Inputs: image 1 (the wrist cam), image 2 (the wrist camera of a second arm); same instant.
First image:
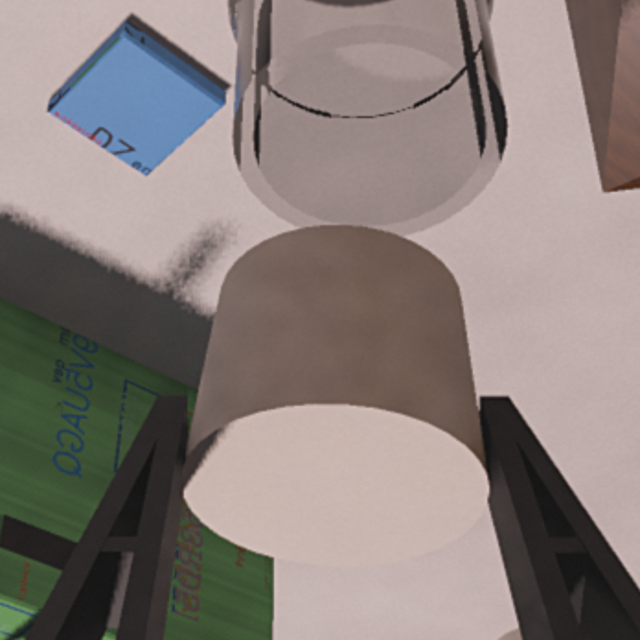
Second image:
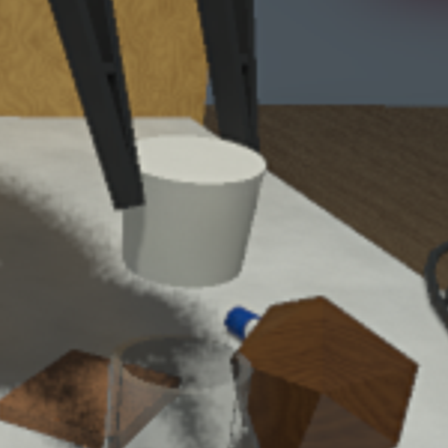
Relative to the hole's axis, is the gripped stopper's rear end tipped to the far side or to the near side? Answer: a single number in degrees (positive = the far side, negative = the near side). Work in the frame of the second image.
-5
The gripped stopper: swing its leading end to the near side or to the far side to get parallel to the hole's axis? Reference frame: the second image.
Near side
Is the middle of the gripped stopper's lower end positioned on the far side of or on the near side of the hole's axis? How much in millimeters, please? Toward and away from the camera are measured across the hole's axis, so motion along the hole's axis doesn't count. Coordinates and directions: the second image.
4 mm to the near side
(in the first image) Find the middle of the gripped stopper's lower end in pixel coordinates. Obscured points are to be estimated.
(340,307)
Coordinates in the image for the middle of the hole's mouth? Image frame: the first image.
(369,141)
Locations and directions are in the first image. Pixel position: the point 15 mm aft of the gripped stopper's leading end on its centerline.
(336,421)
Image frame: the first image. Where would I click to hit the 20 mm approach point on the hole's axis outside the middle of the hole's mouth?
(377,253)
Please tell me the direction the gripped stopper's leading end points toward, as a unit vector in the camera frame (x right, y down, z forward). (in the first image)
[0.06, -0.77, 0.64]
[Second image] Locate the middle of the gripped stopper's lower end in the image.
(182,261)
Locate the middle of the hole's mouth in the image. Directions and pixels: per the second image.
(180,362)
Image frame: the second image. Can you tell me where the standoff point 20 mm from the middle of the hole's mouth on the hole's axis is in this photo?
(188,283)
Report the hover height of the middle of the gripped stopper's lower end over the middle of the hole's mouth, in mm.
27
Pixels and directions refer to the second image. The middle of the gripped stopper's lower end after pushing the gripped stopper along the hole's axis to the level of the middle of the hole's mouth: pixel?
(171,369)
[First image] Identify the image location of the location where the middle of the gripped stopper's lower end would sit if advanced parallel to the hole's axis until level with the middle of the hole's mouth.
(334,152)
